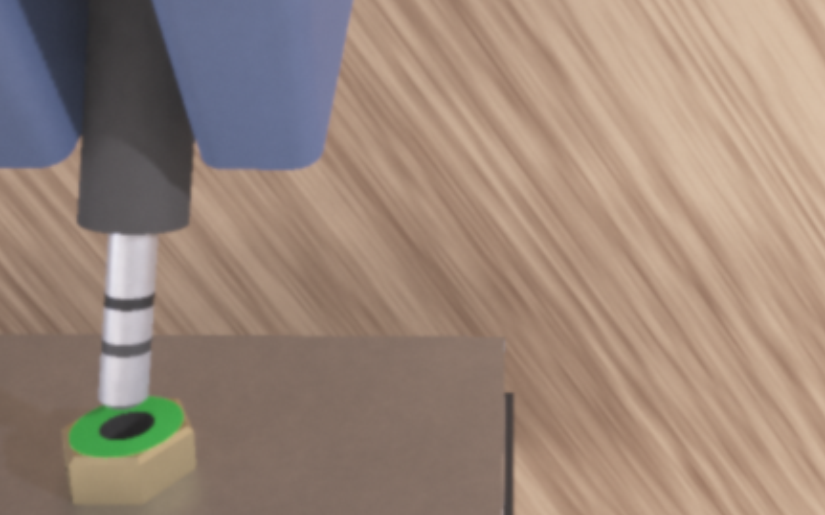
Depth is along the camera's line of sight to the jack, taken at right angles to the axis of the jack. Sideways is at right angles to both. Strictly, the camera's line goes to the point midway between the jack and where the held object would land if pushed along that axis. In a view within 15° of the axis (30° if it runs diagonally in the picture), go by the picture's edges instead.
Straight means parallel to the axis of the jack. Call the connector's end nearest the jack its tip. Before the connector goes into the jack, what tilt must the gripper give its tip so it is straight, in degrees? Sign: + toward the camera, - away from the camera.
-6°

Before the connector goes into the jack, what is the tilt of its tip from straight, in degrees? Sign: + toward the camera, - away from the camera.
+6°

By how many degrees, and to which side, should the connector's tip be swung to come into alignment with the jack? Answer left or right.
8 degrees, right
